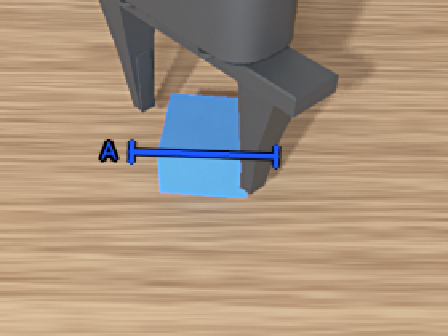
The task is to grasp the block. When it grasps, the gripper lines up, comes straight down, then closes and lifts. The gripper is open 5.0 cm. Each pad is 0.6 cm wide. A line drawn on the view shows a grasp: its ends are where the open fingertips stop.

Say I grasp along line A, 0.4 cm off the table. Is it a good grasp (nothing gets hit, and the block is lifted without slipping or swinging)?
Yes.
